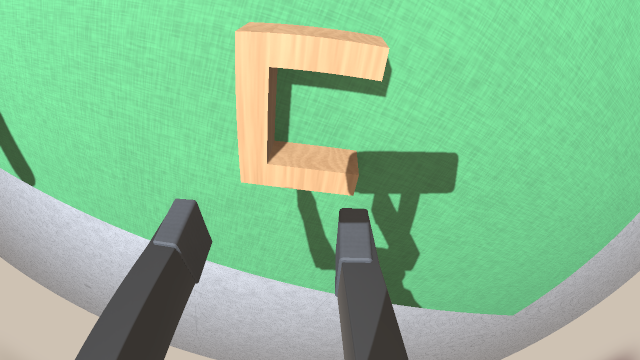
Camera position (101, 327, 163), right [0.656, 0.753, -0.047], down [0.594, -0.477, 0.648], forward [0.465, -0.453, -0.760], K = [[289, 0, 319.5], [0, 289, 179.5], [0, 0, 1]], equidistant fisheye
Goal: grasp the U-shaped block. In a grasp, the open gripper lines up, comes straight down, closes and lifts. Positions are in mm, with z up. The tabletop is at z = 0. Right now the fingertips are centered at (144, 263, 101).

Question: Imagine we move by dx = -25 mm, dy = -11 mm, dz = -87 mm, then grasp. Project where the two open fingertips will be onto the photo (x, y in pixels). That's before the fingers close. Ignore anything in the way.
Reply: (215, 93) and (294, 92)

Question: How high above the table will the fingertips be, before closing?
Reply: 13 mm

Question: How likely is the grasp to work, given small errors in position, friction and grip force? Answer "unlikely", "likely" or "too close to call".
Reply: likely

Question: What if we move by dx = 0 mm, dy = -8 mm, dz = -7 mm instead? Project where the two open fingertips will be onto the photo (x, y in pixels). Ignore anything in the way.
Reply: (201, 216) and (320, 223)

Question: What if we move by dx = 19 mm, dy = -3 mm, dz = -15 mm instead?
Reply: (249, 224) and (360, 229)

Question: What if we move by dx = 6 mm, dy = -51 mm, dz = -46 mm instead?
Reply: (194, 202) and (271, 207)

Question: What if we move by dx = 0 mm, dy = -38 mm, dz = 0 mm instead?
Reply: (165, 253) and (265, 265)
